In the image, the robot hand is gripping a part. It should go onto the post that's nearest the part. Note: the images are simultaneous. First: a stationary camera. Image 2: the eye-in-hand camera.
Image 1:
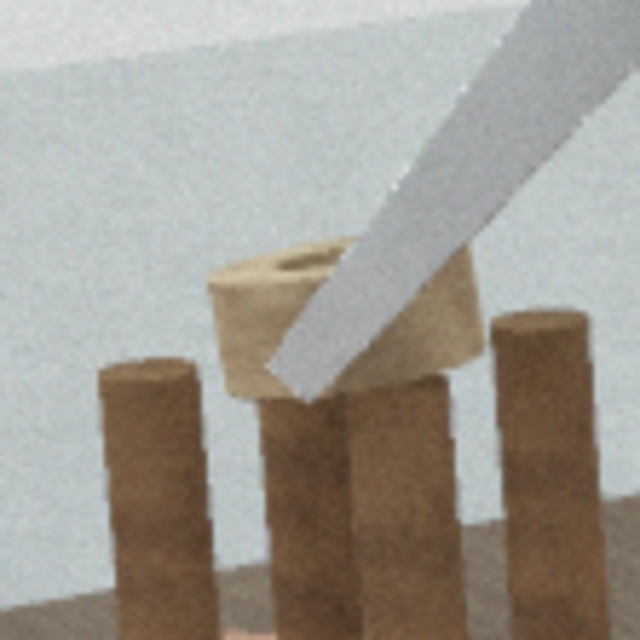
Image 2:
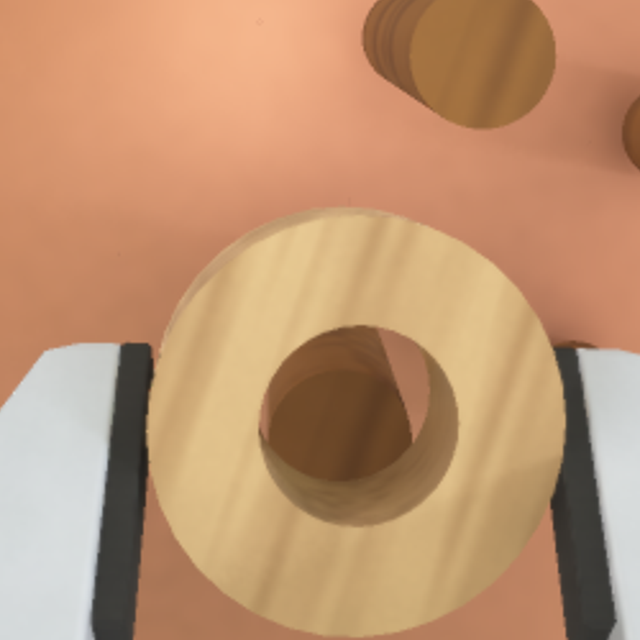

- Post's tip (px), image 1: (397, 384)
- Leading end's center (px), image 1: (357, 370)
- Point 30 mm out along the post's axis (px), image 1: (378, 126)
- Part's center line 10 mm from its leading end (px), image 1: (342, 285)
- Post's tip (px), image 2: (340, 440)
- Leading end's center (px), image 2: (341, 392)
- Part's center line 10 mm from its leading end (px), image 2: (354, 416)
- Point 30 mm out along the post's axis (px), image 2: (367, 594)
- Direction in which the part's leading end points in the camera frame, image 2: [-0.11, 0.00, 0.99]
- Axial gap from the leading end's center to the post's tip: 1.7 mm
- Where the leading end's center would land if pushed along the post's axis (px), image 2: (340, 386)
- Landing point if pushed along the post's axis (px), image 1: (358, 385)

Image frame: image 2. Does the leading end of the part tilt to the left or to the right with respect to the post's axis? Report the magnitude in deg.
3.3° left

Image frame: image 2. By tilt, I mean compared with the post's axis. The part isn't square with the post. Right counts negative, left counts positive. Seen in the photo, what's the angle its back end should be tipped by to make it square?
3.3°

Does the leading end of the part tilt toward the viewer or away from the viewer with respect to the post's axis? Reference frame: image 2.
Away

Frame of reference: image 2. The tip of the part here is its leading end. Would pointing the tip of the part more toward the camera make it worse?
No

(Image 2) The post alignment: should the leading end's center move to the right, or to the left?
Left

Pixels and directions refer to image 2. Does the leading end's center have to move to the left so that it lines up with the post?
Yes

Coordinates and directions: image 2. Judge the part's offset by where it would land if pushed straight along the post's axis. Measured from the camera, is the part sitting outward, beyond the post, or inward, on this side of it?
Inward

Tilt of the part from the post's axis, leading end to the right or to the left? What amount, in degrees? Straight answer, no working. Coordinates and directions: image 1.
5.2° right
